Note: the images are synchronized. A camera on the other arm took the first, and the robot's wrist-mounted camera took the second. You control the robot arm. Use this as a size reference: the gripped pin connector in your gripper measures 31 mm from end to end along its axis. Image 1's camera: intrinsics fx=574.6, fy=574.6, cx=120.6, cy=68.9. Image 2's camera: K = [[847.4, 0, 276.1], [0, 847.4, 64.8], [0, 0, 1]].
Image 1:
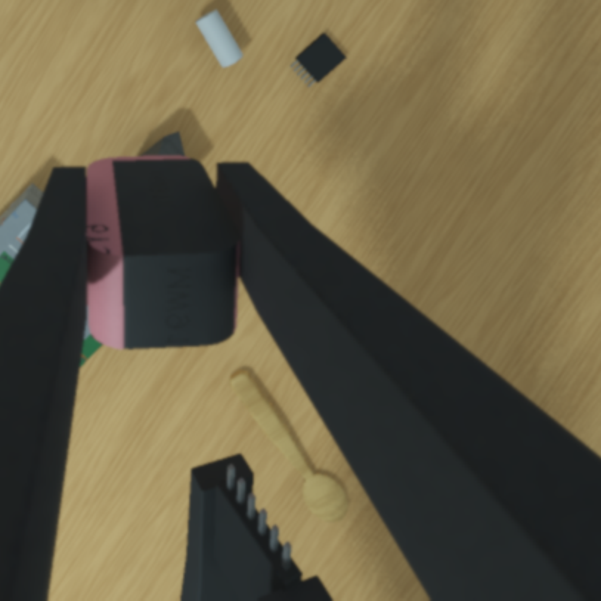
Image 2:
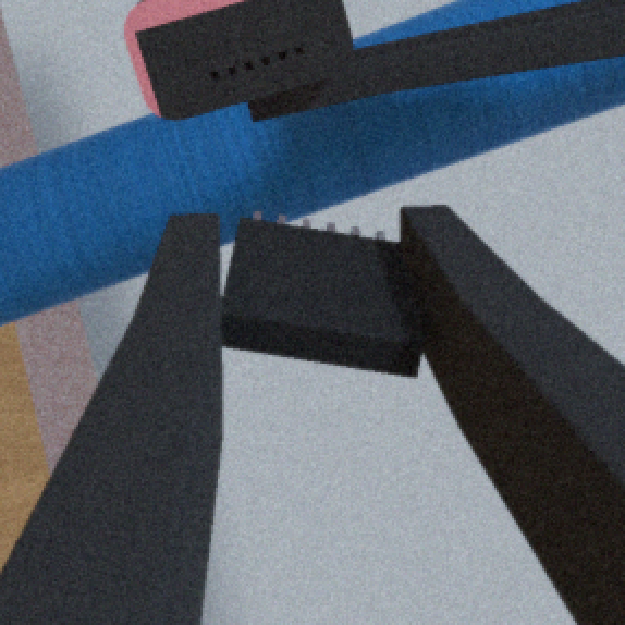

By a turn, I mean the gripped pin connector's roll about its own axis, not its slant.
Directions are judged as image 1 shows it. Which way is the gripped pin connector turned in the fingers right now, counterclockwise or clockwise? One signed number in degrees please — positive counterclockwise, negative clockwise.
9

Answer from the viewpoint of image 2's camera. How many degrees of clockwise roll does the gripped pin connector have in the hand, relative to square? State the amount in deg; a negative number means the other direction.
9

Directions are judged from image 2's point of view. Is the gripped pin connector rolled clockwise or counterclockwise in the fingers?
Clockwise

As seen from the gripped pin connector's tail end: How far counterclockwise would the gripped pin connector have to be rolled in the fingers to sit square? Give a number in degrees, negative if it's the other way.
9
